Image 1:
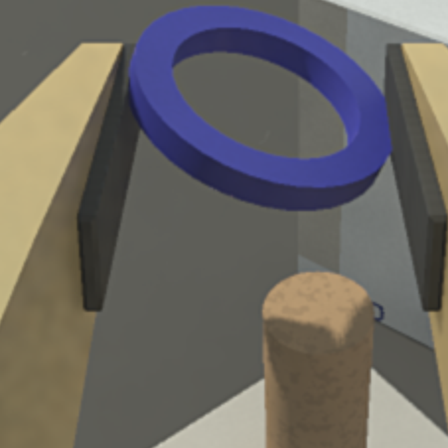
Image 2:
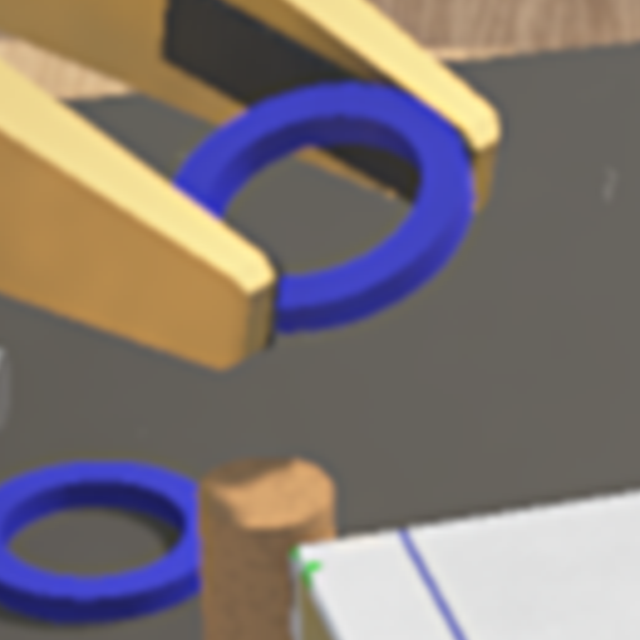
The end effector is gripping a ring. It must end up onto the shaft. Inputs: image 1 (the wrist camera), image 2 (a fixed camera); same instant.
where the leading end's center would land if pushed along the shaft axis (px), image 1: (260, 292)

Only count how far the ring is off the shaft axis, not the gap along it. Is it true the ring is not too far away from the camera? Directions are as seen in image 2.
No

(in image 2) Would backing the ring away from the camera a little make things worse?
Yes
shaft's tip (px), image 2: (263, 491)
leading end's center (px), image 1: (256, 114)
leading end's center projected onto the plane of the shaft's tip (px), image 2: (333, 472)
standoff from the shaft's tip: 32.2 mm
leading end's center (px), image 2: (323, 222)
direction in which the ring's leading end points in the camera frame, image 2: [0.18, 0.55, 0.82]

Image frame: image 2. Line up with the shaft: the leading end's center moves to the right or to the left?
left

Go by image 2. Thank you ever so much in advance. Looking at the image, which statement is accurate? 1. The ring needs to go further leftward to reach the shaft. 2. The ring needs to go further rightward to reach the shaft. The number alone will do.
1

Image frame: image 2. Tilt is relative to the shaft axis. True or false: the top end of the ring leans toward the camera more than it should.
True

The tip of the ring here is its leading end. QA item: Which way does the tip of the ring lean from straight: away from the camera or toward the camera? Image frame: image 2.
The tip leans 15.0° away from the camera.

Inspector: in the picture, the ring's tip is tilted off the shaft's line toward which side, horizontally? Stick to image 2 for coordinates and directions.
Right

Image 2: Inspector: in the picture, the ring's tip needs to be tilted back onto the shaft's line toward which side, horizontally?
Left
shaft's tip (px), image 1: (318, 311)
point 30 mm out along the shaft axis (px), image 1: (321, 145)
